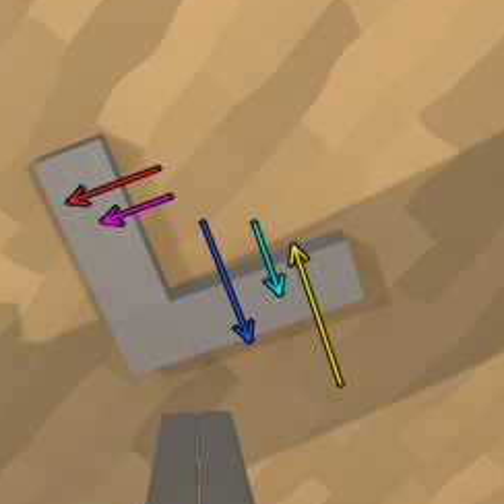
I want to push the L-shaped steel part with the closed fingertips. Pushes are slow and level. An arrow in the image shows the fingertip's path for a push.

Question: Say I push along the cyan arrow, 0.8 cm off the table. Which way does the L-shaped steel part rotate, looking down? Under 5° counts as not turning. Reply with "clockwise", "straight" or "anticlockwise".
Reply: clockwise
